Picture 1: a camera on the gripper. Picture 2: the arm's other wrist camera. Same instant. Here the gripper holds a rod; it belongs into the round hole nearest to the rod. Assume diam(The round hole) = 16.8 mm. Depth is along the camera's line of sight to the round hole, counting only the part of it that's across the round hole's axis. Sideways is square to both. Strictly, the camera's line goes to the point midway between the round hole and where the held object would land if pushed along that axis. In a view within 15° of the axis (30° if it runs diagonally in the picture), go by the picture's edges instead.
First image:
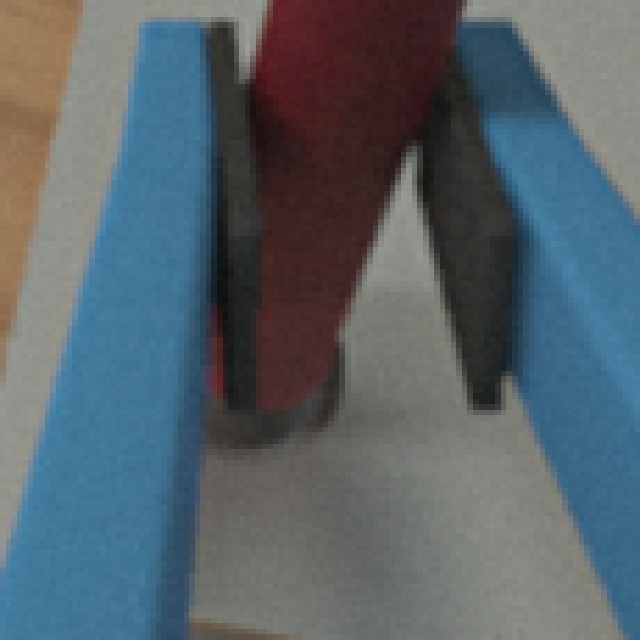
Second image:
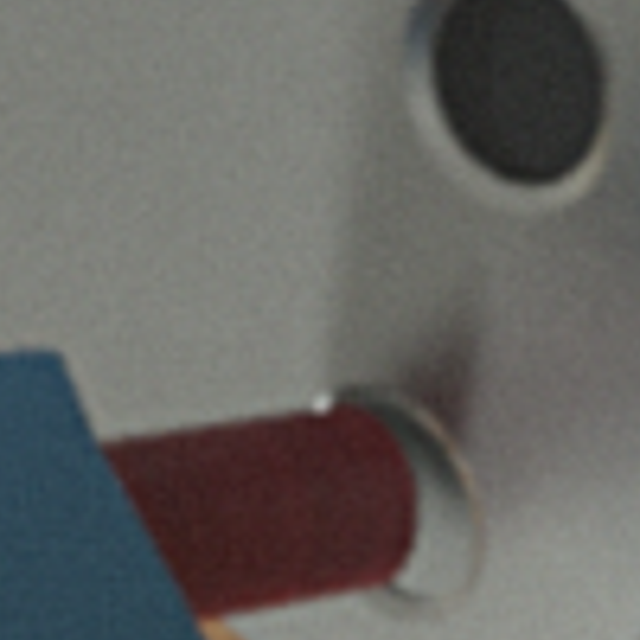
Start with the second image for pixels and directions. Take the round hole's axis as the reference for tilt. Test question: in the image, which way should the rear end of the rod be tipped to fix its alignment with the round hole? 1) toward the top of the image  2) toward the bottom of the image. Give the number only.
2
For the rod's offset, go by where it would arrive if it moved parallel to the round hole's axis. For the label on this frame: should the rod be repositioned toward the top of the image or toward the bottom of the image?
Bottom
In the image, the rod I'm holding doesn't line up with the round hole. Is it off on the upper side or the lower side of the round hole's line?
upper
